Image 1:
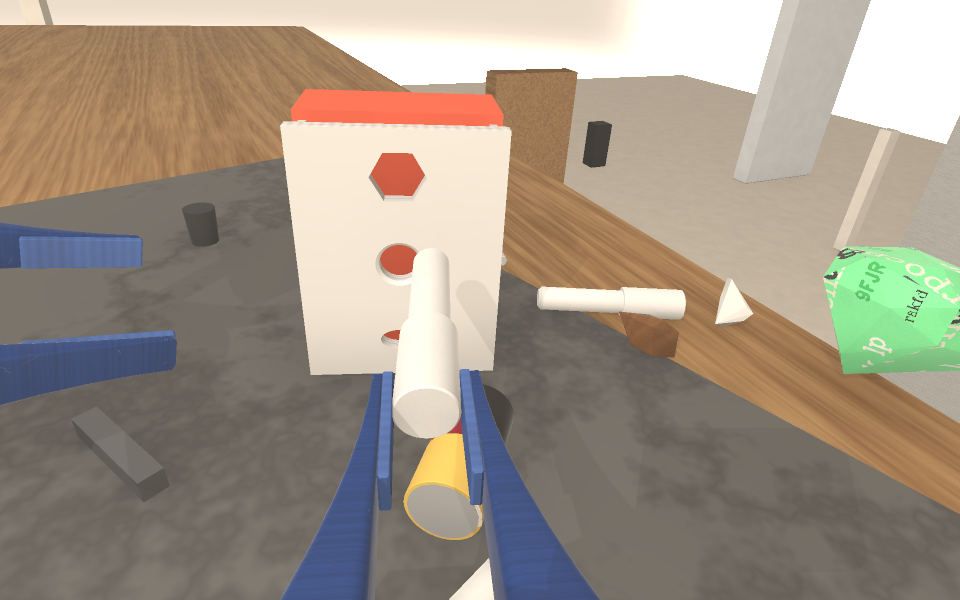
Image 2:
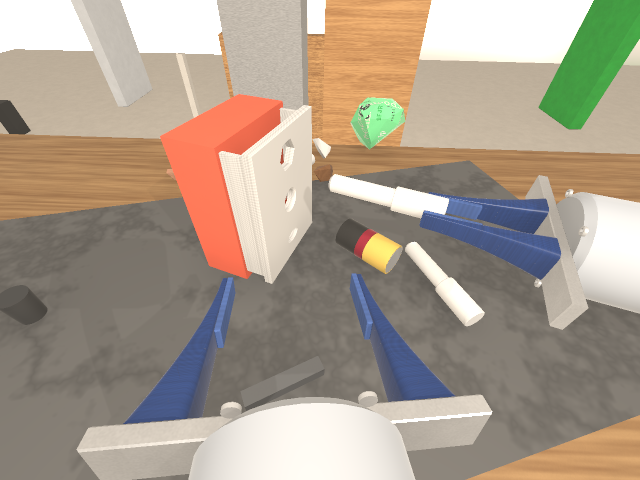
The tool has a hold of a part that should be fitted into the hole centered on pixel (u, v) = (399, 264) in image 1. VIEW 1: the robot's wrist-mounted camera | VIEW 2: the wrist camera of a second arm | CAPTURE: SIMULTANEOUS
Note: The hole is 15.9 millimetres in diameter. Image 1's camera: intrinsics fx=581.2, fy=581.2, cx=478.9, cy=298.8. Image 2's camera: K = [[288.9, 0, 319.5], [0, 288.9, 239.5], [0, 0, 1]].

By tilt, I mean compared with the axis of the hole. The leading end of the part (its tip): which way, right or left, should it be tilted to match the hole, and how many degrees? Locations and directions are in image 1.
Left, 3°

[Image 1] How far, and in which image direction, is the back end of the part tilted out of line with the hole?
3° to the left

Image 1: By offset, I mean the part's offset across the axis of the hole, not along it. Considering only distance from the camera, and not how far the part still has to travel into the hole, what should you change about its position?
Move it farther from the camera

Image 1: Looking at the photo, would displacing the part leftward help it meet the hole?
Yes

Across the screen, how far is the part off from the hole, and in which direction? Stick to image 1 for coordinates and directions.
11 mm to the right

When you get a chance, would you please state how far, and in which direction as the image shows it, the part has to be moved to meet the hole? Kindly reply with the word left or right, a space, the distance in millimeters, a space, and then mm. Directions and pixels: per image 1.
left 11 mm
